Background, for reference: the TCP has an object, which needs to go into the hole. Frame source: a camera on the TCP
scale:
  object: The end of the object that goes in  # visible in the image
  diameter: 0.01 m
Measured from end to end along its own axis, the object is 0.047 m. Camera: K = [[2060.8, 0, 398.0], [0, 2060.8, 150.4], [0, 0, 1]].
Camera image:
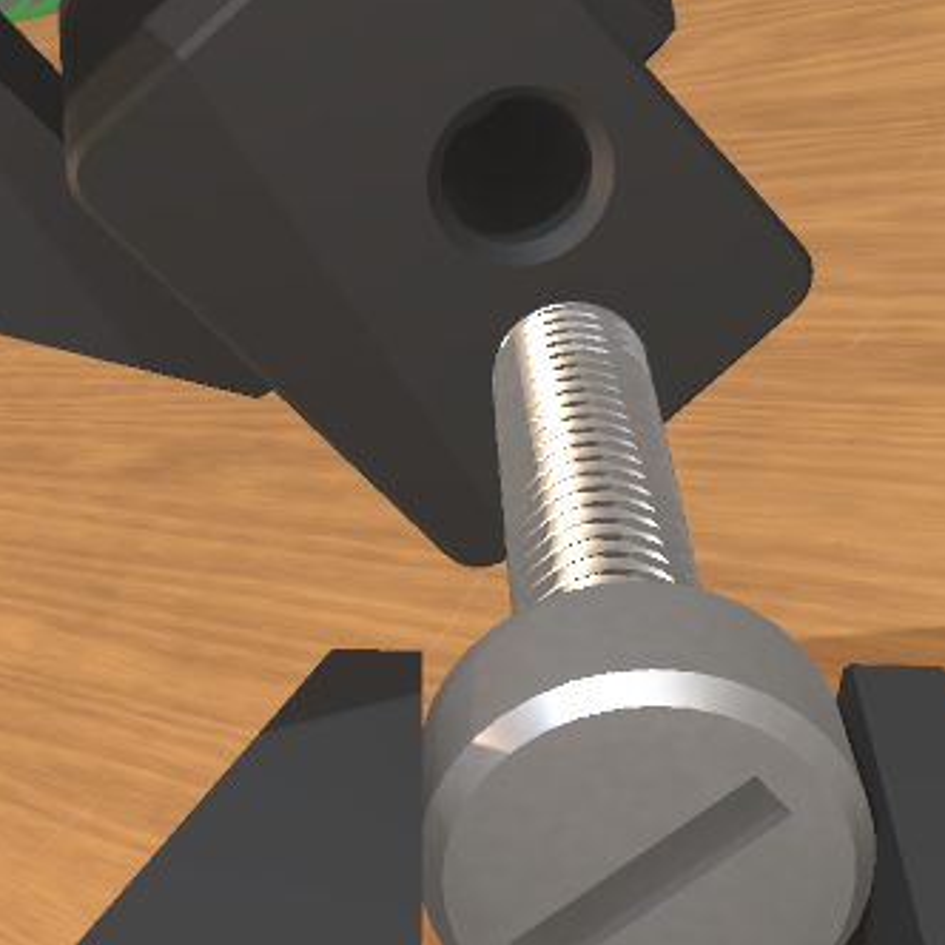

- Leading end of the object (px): (570, 369)
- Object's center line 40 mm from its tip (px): (631, 768)
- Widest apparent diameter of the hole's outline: 156 px
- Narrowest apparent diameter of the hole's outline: 142 px
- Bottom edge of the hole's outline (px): (519, 249)
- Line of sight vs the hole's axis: 23 degrees
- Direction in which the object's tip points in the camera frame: [0.01, -0.34, 0.94]
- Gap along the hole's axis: 17.3 mm
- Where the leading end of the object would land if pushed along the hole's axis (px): (510, 269)
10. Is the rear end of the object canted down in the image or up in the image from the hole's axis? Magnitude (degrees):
Down, 2 degrees
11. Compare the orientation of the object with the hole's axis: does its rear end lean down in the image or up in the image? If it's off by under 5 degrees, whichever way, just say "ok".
ok
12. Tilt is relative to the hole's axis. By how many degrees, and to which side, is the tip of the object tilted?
10° to the right
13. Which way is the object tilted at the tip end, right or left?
Right
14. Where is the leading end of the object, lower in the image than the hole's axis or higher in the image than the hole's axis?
Lower
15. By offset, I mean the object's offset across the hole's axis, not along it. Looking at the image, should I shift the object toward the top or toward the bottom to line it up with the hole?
Shift it toward the top of the image.
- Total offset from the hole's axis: 6.9 mm
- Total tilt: 10 degrees
